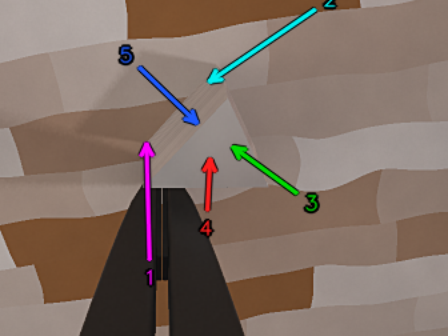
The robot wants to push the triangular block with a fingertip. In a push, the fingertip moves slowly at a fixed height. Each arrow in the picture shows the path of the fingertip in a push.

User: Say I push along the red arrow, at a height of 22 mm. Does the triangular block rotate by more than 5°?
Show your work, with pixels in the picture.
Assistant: The push goes from (207, 209) to (210, 159).
In the picture, it goes mostly up.
The center of mass is at (208, 137). Projected to the push's height, it's at (210, 145).
The push's line passes through the center of mass.
Pushing up, through the center of mass, slides it with almost no turn.
Answer: No
